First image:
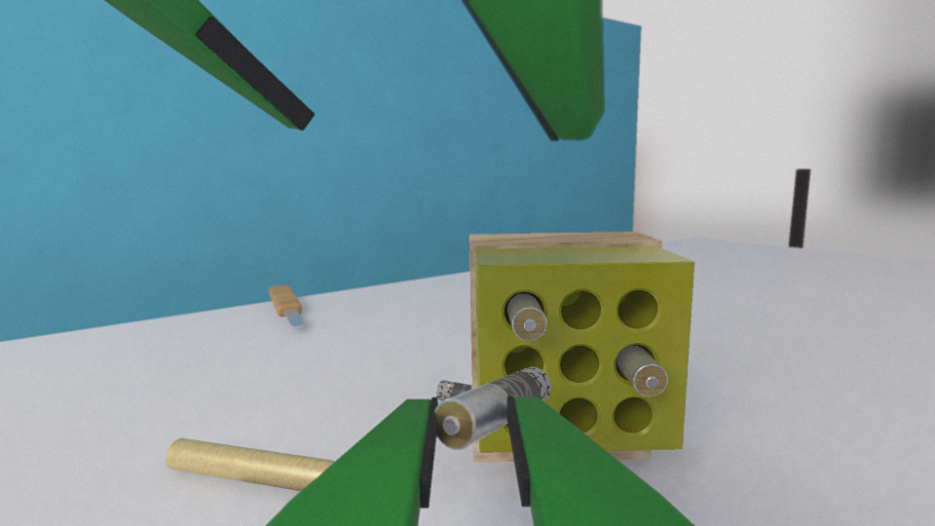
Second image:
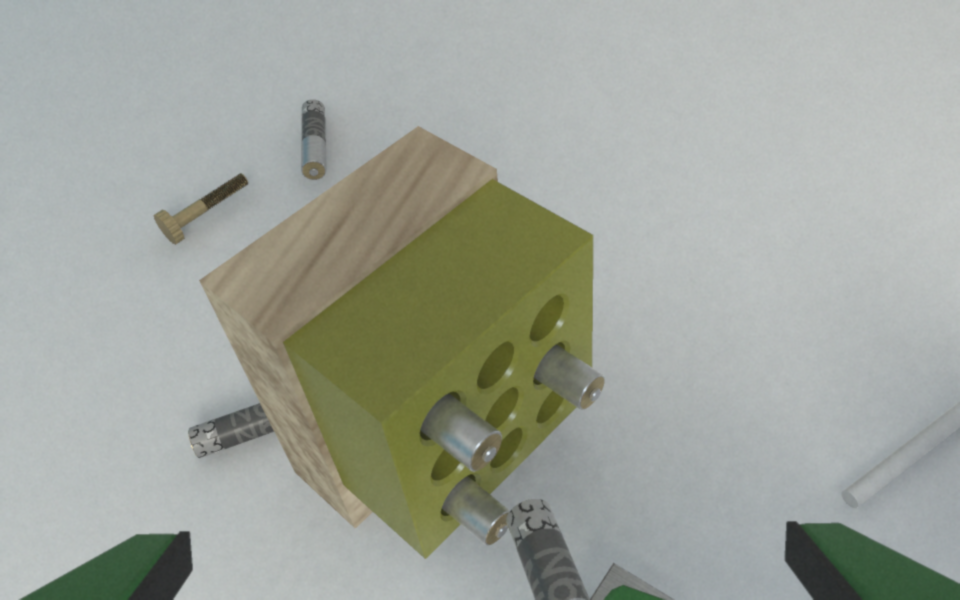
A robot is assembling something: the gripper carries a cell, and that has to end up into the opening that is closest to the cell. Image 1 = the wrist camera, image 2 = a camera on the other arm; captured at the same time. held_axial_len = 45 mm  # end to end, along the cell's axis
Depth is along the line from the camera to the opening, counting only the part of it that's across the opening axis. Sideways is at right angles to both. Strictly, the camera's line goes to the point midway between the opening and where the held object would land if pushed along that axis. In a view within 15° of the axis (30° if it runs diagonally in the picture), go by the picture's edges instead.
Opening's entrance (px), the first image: (524, 366)
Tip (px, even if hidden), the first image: (534, 385)
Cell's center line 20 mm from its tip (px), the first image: (503, 400)
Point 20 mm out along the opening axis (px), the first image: (532, 392)
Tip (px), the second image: (528, 513)
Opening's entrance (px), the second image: (452, 460)
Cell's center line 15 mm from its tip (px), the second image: (549, 568)
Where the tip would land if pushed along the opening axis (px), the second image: (450, 451)
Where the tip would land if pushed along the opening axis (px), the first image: (524, 354)
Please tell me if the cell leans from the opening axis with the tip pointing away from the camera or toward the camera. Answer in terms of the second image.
Away
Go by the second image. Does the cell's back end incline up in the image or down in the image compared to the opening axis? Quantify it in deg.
24° down
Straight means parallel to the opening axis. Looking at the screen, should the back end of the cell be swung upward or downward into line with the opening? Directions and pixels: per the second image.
upward
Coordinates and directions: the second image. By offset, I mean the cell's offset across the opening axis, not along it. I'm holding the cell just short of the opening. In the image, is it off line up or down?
up
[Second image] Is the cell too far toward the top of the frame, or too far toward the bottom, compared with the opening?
Too far toward the top
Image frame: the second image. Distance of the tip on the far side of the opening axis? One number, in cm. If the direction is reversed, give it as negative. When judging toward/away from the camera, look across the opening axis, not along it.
-0.39
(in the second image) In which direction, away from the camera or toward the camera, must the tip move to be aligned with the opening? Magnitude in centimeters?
0.39 cm away
